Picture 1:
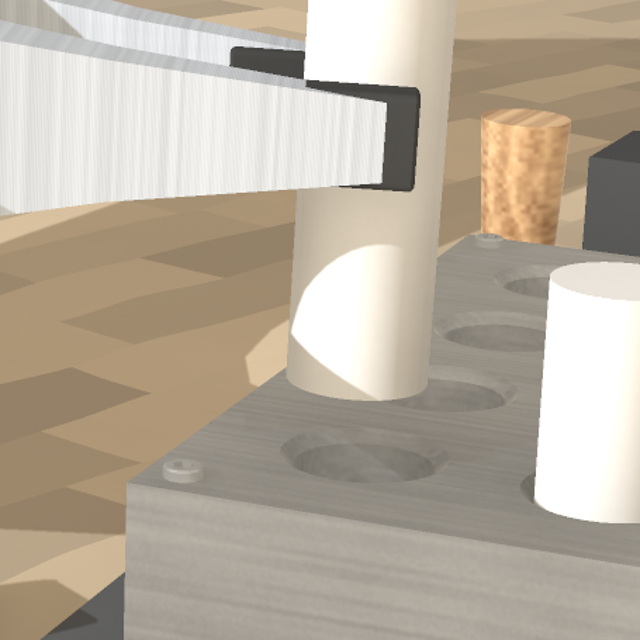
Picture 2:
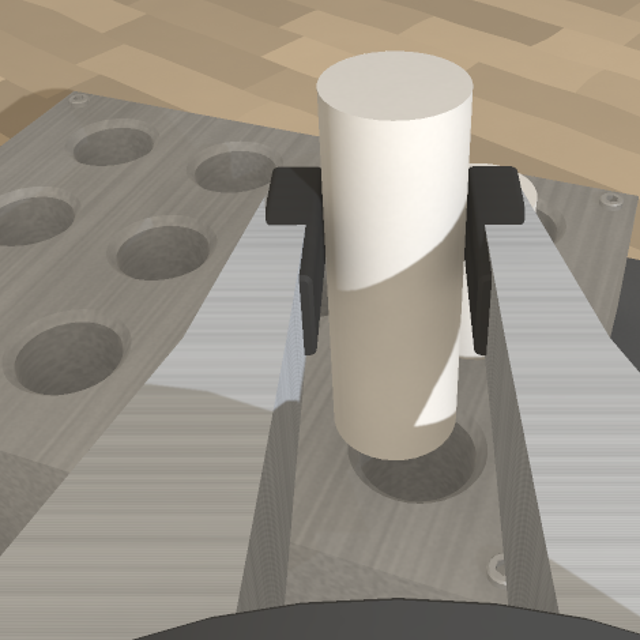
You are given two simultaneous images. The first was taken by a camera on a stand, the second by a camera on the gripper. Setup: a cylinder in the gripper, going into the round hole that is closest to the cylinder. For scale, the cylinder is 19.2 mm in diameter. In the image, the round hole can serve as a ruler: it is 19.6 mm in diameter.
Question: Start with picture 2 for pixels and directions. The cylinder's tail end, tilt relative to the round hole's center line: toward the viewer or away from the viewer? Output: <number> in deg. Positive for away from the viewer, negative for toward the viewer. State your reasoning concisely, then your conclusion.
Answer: If it were straight, the cylinder would be seen about 43° from end-on
It's seen about 44° from end-on
Its tail end leans 44 - 43 = 1° away from the viewer, so its leading end points toward the viewer
Answer: 1

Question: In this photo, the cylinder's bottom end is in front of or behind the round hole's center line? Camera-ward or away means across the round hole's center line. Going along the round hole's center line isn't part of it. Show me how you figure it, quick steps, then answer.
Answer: Picture 2: leading end at [395, 413], round hole at [417, 446]
Picture 1: leading end at [356, 379], round hole at [365, 454]
Let g be the gap along the axis, d the offset away from picture 2's camera, and s the offset to the right in picture 2
s ≈ -3.8 mm
In picture 2 it looks 4.9 mm out along the axis: 0.66 g + 0.75 d + 0.01 s = 4.9
In picture 1 it looks 10.2 mm out along the axis: 0.95 g - 0.32 s = 10.2
Solving: g = 9.5 mm, d = -1.7 mm
Answer: In front

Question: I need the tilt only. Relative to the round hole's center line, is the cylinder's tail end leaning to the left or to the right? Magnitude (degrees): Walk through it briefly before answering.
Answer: Leading end at [395, 413]
50 mm back along its center line: [394, 135]
If it were straight, that would be at [398, 138]
The difference has a component of 4.0 px to the left
At about 7.87 px/mm, that's 4.0 / 7.87 = 0.5 mm
Its tail end leans asin(0.5 / 50) = 1° that way, so its leading end points to the right
Answer: 1° left
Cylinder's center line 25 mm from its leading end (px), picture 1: [368, 200]
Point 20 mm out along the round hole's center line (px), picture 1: [372, 312]
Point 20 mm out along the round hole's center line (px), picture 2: [420, 357]
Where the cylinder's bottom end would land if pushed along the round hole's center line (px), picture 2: [394, 453]
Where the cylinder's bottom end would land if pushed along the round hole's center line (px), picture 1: [353, 445]

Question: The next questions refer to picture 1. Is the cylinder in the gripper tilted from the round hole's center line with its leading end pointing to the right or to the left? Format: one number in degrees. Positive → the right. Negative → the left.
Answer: -1

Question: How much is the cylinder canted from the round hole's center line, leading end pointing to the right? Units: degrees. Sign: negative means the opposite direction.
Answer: -1
